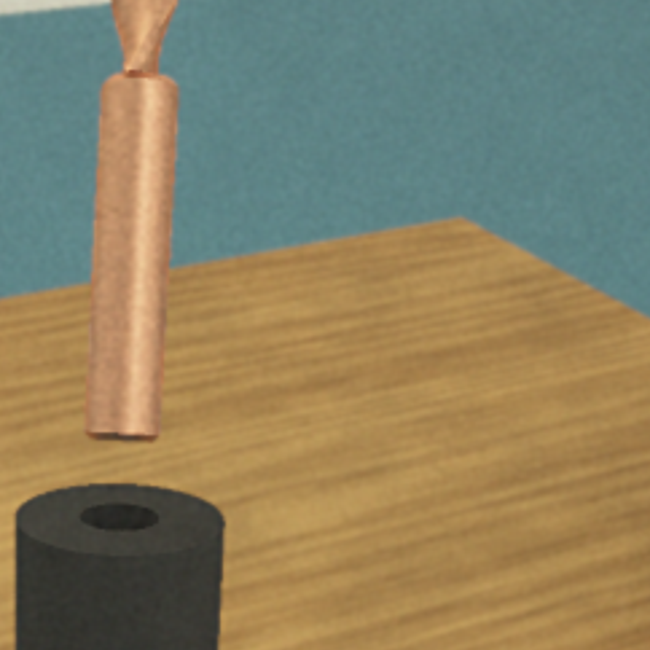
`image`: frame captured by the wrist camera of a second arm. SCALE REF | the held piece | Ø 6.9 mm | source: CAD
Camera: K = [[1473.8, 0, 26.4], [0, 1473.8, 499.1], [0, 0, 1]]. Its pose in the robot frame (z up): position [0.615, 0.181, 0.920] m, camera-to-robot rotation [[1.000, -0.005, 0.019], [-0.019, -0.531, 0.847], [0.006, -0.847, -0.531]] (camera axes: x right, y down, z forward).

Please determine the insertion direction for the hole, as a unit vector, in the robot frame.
[0.00, -0.22, -0.98]
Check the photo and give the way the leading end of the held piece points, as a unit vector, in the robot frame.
[-0.05, -0.49, -0.87]
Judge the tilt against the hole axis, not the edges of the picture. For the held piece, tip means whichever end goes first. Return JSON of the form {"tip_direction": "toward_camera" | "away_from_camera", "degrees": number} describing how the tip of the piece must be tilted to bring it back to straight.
{"tip_direction": "away_from_camera", "degrees": 17}
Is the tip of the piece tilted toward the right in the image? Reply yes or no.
no
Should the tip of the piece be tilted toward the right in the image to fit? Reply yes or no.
yes
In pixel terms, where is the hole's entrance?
[119, 516]
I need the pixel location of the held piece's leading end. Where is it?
[121, 441]
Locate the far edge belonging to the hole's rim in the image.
[119, 503]
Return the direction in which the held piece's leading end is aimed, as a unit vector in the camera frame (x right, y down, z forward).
[-0.05, 1.00, 0.04]
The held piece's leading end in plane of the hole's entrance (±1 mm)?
no
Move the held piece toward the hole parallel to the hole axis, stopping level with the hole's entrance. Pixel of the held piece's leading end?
[119, 517]
